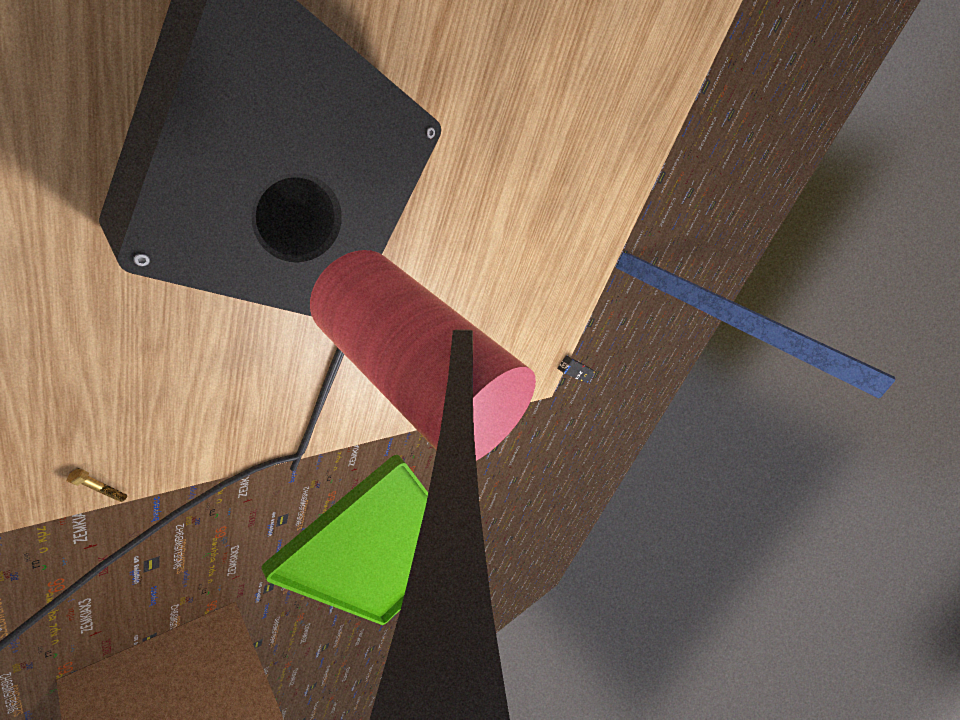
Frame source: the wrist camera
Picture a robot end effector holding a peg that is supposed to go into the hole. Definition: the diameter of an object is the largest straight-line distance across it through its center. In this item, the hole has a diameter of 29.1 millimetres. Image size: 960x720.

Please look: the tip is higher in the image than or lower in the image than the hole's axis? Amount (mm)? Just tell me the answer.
lower, 2.2 mm
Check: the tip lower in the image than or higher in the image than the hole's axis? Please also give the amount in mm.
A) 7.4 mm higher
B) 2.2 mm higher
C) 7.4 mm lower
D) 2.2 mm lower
D
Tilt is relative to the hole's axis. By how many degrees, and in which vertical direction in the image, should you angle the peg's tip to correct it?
4° down
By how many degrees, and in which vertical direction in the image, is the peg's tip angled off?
4° up
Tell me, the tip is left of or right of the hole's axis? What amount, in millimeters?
left, 6.3 mm
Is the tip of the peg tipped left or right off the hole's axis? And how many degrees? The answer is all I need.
left, 2 degrees
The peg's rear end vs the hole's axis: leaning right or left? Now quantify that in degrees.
right, 2 degrees
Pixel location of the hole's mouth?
(299, 220)
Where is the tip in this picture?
(356, 295)
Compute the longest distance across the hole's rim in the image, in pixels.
79 px
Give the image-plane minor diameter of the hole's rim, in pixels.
78 px
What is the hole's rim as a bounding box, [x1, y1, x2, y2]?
[257, 179, 336, 257]
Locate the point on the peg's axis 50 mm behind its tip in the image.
(466, 393)
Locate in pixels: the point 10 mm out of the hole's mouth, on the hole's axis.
(311, 229)
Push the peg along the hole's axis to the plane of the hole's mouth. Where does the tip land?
(284, 230)
